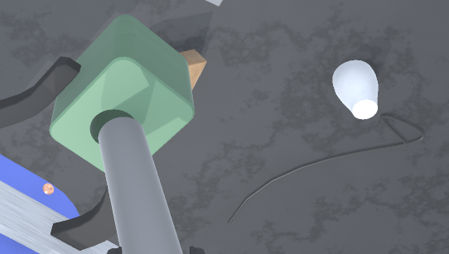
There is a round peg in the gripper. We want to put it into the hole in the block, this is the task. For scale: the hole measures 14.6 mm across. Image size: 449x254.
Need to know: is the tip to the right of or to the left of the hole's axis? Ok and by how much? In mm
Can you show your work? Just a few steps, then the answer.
Tip at (120, 132), hole at (114, 129)
Gap along the axis ≈ 2.3 mm
Pushed straight in, it lands at (120, 128)
Its miss has a component of 6.6 px to the right
Scale that way ≈ 3.32 px/mm
Offset = 6.6 / 3.32 = 2.0 mm
Answer: 2.0 mm right

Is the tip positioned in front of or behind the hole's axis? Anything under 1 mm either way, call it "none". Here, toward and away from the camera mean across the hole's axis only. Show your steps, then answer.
Tip at (120, 132), hole at (114, 129)
Gap along the axis ≈ 2.3 mm
Pushed straight in, it lands at (120, 128)
Its miss has a component of 1.3 px toward the viewer
Scale that way ≈ 2.71 px/mm
Offset = 1.3 / 2.71 = 0.5 mm
Answer: none

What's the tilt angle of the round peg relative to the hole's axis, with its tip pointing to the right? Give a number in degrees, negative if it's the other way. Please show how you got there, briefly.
Tip at (120, 132)
30 mm back along its center line: (137, 198)
If it were straight, that would be at (117, 200)
The difference has a component of 19.7 px to the right
At about 3.89 px/mm, that's 19.7 / 3.89 = 5.1 mm
Its tail end leans asin(5.1 / 30) = 10° that way, so its tip points to the left
Answer: -10

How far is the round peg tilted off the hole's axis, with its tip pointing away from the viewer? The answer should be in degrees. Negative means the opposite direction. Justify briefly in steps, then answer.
If it were straight, the round peg would be seen about 36° from end-on
It's seen about 36° from end-on
Its tail end leans 36 - 36 = 0°
Answer: 0

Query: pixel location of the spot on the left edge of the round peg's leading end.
(103, 133)

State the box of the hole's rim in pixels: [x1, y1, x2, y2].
[89, 109, 138, 148]

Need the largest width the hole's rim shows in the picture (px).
48

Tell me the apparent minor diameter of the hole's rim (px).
39

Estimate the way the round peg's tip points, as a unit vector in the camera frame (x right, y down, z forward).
[-0.19, -0.52, 0.83]

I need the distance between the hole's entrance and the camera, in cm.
18.5 cm

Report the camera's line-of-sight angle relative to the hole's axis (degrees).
35

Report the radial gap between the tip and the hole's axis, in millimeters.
2.0
